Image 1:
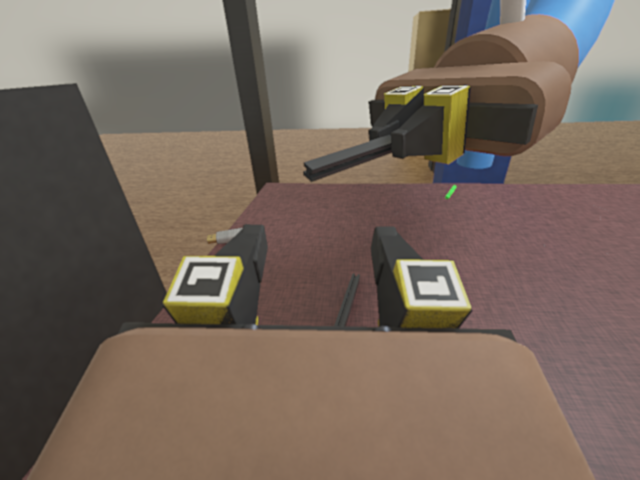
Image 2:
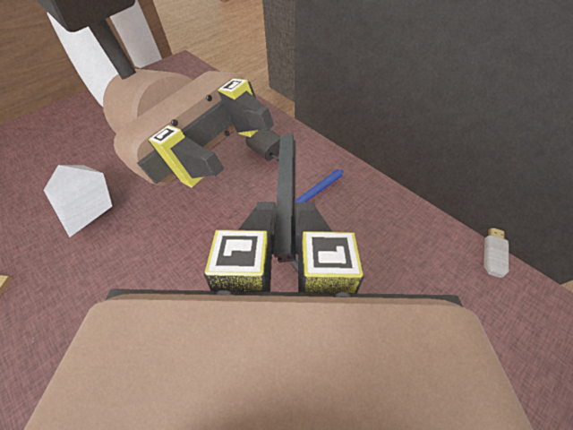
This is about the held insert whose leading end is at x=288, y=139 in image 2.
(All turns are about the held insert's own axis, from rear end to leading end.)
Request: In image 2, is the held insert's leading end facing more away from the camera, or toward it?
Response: away
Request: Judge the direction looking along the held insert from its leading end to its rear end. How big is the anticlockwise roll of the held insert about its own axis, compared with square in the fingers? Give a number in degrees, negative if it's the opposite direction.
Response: -18
